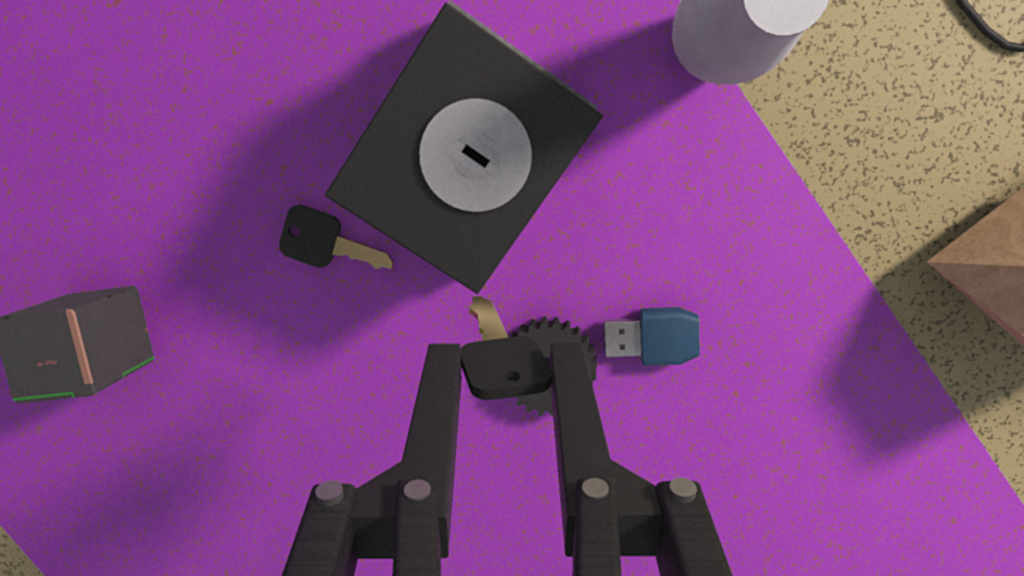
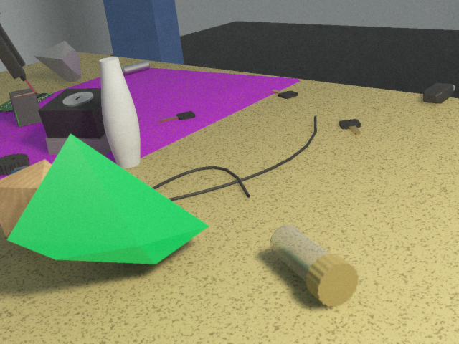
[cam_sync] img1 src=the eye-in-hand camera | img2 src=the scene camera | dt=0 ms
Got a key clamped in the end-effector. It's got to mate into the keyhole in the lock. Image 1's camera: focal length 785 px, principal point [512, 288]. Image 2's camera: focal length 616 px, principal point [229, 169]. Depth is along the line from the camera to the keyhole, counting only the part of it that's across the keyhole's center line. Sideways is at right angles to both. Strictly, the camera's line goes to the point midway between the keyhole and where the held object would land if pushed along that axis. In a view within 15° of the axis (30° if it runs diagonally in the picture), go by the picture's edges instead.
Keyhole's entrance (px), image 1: [475, 156]
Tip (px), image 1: [475, 299]
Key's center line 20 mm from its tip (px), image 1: [494, 342]
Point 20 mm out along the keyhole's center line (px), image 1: [473, 166]
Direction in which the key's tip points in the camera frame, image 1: [-0.26, -0.50, 0.83]
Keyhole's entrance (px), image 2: [77, 98]
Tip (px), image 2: [36, 93]
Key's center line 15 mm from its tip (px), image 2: [27, 81]
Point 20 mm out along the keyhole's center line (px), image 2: [71, 78]
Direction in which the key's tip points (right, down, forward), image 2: [0.32, 0.63, 0.70]
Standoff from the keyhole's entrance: 14.8 mm
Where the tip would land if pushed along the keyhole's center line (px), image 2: [41, 107]
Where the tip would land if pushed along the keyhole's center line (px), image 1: [476, 283]

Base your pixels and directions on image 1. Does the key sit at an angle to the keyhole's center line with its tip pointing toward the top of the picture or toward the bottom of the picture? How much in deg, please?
14 degrees up

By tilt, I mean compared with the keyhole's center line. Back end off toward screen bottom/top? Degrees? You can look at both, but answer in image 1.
Toward screen bottom, 14°

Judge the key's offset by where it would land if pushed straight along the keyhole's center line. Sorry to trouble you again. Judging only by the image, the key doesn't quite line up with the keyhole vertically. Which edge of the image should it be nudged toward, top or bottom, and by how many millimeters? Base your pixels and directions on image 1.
Top, 35.0 mm

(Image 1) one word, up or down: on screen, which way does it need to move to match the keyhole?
up

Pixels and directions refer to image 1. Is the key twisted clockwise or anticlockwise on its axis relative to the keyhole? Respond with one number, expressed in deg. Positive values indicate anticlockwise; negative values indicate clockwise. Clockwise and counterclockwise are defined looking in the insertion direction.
35

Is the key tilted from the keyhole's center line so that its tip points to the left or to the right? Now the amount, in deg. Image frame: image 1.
14 degrees left

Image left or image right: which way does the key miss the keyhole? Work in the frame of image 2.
Image left

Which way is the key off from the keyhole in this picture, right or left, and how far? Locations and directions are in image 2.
Left, 34.9 mm
